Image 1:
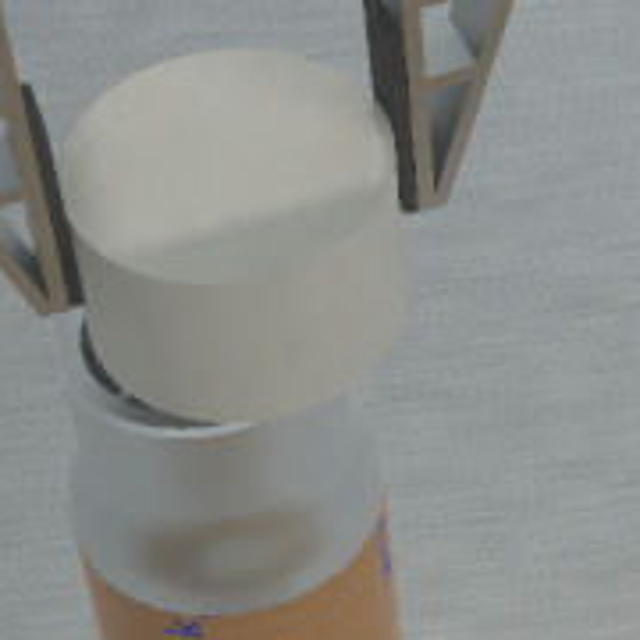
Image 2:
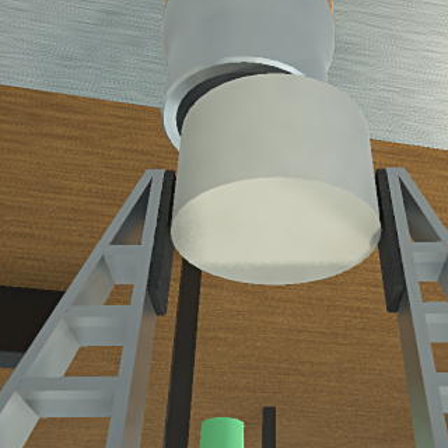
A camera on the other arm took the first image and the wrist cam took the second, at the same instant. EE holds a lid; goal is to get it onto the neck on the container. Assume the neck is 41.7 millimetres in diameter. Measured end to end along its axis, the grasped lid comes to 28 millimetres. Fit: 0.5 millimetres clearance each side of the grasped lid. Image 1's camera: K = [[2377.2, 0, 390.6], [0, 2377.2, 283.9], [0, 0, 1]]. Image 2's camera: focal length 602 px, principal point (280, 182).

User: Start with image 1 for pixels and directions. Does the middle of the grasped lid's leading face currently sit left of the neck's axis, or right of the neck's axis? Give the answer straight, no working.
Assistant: right
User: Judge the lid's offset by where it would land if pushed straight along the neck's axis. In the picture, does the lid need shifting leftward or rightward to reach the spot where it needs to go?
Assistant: It needs shifting leftward.
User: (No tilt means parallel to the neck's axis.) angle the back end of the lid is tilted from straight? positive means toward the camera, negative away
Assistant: +3°
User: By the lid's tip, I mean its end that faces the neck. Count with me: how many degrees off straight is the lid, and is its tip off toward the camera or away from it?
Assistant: 3 degrees, away from the camera.
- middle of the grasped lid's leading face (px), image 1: (246, 302)
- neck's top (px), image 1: (198, 326)
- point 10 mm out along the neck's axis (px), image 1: (189, 275)
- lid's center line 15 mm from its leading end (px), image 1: (235, 227)
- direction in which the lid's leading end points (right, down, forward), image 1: [0.05, 0.69, 0.73]
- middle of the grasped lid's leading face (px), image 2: (275, 140)
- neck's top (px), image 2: (246, 125)
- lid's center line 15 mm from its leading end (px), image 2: (275, 190)
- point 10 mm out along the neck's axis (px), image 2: (245, 156)
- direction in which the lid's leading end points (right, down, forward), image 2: [-0.01, -0.81, 0.58]
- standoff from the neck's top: 0.0035 m
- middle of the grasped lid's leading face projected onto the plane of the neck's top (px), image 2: (275, 129)
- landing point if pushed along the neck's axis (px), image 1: (249, 320)
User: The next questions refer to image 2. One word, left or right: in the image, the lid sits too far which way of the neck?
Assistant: right
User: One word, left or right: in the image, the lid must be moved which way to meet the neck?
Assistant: left
